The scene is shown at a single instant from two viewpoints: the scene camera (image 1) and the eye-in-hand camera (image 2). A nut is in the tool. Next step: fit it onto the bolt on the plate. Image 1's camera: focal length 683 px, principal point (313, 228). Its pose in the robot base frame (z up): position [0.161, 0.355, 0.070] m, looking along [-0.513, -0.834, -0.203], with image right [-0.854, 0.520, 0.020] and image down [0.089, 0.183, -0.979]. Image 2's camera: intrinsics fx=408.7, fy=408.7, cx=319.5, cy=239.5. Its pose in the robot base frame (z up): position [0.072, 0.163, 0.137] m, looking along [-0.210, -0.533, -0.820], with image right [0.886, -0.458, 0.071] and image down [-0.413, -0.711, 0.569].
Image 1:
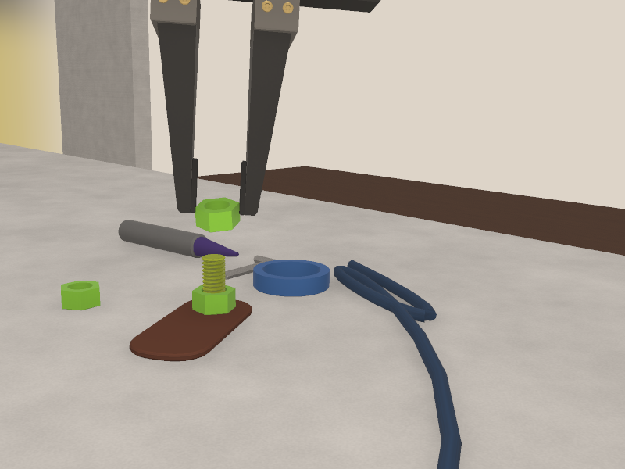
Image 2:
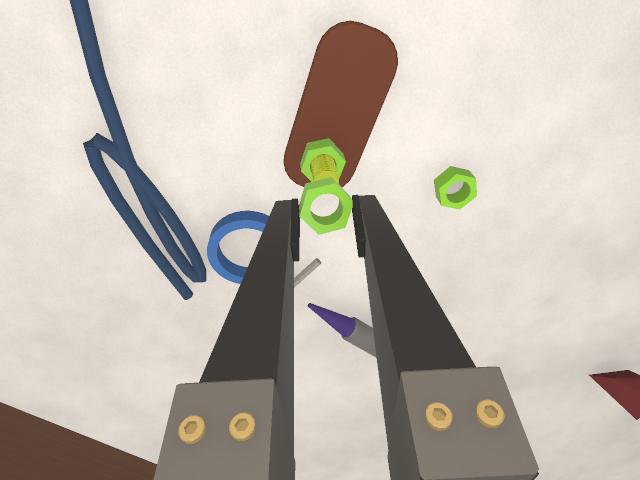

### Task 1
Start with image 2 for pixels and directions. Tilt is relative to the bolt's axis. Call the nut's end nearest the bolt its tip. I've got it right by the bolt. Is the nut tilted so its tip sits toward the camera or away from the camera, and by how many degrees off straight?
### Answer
Tip away from the camera, 11°

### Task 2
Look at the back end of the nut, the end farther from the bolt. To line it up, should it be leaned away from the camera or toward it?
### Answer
Away

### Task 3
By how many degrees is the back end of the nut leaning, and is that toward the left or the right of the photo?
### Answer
5°, toward the right.

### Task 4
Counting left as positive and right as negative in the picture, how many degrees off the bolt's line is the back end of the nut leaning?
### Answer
-5°
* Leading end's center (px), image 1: (218, 224)
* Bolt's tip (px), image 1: (213, 256)
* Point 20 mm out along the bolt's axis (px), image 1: (213, 209)
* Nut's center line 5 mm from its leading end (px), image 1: (217, 213)
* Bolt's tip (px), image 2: (326, 182)
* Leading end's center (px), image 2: (323, 201)
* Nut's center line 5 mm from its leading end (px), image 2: (325, 206)
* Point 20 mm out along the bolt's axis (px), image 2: (331, 209)
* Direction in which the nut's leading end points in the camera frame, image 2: [-0.12, -0.38, 0.92]
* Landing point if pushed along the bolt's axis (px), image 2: (320, 183)
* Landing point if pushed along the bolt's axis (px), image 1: (218, 256)

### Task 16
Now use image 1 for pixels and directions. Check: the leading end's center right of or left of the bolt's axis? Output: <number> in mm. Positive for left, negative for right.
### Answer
-2.1
